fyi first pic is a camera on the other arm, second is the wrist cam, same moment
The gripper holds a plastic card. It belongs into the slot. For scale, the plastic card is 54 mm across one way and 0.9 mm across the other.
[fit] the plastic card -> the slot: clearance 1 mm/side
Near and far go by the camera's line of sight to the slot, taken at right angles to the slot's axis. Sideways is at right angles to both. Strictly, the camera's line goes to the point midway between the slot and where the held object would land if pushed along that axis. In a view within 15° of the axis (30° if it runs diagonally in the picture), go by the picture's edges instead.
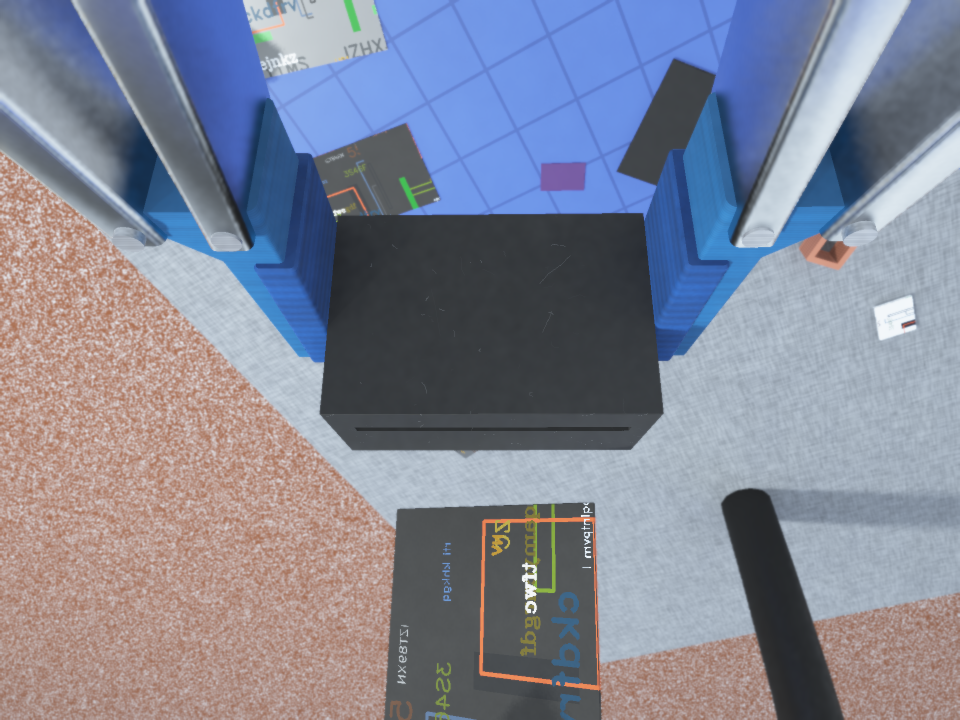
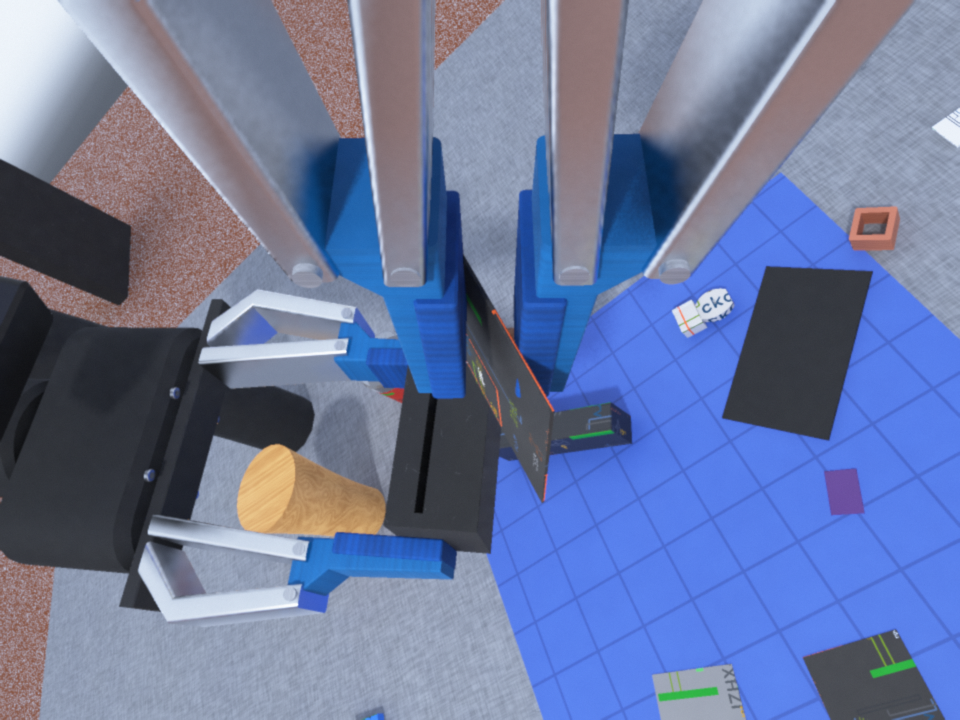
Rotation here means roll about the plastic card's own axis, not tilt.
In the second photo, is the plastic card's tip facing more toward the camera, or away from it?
Away

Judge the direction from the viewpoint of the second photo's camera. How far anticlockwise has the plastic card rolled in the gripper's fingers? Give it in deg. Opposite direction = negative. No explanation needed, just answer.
26

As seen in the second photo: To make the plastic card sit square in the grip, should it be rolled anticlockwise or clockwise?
Clockwise
